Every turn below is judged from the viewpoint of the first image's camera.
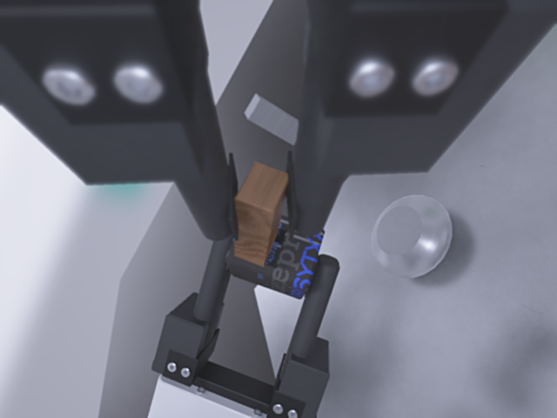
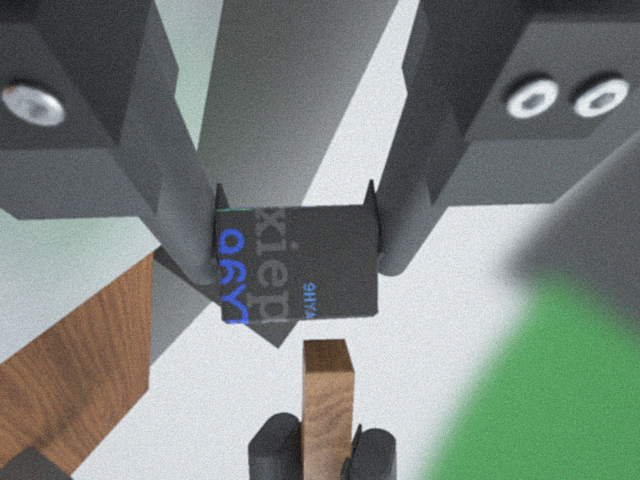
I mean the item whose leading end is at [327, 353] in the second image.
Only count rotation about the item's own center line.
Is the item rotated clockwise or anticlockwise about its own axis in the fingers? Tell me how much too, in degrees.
23.4° clockwise
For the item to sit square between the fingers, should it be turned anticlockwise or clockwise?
Anticlockwise
